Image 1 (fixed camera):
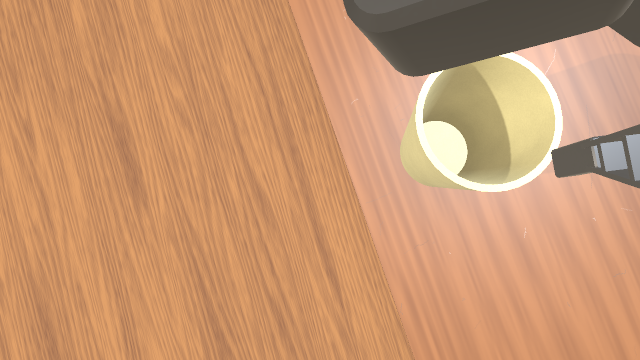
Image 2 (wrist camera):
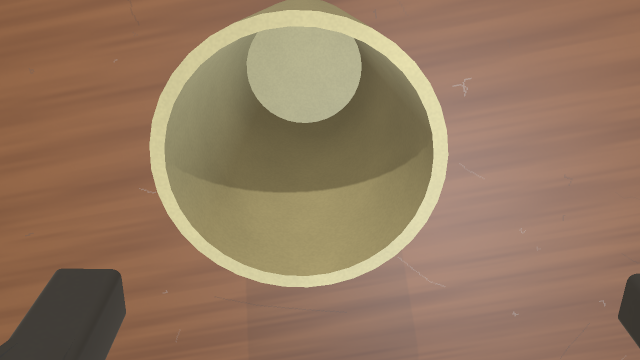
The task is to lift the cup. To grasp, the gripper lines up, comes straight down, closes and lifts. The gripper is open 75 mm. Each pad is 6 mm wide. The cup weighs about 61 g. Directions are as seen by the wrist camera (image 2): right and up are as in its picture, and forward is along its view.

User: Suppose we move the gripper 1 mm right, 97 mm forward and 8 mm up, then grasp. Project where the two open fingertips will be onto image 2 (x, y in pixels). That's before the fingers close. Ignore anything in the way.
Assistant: [227, 208] and [472, 210]

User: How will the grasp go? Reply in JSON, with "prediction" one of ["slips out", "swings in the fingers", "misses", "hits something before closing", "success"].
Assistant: {"prediction": "hits something before closing"}

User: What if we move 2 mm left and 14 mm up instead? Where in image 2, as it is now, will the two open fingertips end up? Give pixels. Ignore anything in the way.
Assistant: [113, 196] and [610, 201]
